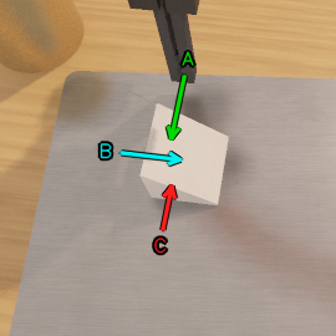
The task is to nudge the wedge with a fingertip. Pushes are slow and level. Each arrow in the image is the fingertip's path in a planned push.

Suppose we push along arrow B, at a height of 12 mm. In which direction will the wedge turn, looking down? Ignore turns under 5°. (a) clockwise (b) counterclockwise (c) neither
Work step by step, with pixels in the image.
The push goes from (122, 152) to (179, 159).
In the image, it goes mostly right.
The center of mass is at (179, 158).
The push's line passes through the center of mass.
Pushing right, through the center of mass, slides it with almost no turn.
Answer: c
